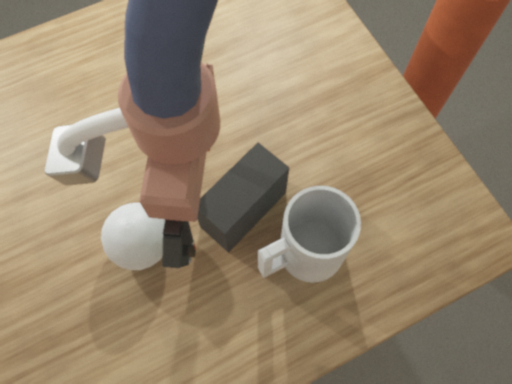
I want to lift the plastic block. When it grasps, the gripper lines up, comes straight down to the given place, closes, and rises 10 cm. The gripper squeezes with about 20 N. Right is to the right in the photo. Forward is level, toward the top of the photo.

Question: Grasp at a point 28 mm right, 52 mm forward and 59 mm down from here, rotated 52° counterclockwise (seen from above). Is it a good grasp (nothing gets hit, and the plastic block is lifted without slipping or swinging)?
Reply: No
